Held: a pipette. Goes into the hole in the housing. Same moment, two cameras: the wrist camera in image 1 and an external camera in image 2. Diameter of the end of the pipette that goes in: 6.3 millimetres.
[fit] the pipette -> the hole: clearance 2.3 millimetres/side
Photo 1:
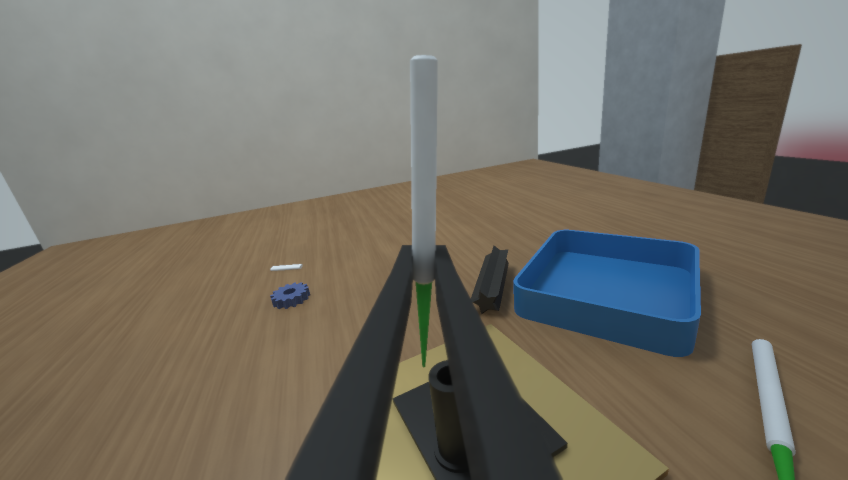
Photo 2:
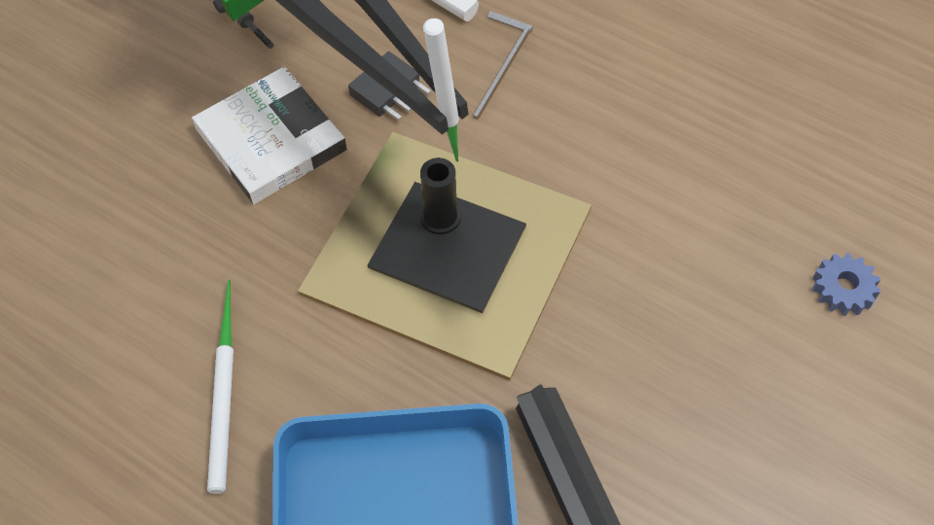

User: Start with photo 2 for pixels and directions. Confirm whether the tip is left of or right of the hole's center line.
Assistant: right
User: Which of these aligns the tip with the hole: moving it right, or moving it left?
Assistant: left
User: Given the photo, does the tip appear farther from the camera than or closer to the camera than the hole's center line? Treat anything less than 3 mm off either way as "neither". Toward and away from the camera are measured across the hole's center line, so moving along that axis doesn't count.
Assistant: farther
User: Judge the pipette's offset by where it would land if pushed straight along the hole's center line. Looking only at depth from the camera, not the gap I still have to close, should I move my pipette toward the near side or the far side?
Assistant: Toward the near side.
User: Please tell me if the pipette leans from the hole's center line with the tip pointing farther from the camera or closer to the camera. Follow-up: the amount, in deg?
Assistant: farther, 5°
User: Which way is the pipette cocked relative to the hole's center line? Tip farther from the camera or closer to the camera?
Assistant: farther
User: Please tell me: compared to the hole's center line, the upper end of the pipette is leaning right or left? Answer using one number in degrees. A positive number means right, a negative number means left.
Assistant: -4
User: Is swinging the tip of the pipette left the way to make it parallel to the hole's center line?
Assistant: yes
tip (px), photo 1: (423, 366)
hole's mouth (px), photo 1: (450, 375)
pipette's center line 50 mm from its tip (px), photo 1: (423, 250)
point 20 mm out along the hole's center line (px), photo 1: (445, 333)
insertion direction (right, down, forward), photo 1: [0.11, 0.93, 0.36]
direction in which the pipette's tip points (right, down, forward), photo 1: [0.00, 0.94, 0.33]
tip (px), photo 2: (457, 160)
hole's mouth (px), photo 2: (437, 172)
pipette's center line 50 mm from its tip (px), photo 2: (447, 107)
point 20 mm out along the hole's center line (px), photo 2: (436, 148)
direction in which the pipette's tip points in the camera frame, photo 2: [0.08, 0.40, 0.91]
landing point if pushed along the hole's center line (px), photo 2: (457, 164)
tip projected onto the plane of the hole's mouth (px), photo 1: (424, 372)
